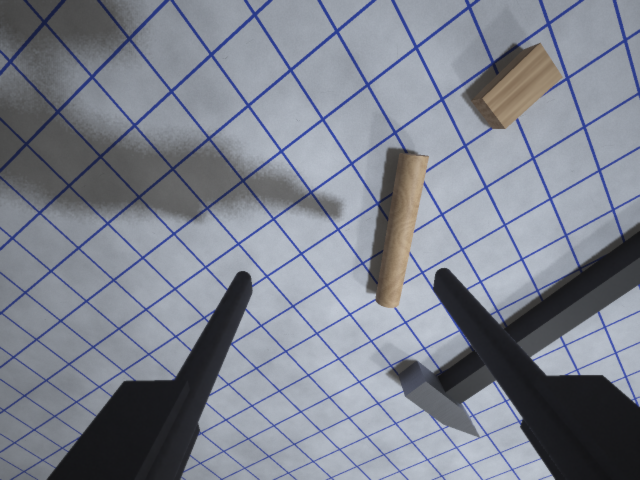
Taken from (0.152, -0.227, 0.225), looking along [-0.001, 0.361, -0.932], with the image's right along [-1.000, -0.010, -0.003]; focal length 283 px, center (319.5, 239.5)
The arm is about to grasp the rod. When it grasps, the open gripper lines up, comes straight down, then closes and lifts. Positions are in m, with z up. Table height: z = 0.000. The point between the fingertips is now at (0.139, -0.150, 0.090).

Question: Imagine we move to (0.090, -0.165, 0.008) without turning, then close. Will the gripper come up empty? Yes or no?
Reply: No

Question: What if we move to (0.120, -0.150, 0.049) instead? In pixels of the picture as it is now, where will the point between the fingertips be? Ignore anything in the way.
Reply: (366, 252)
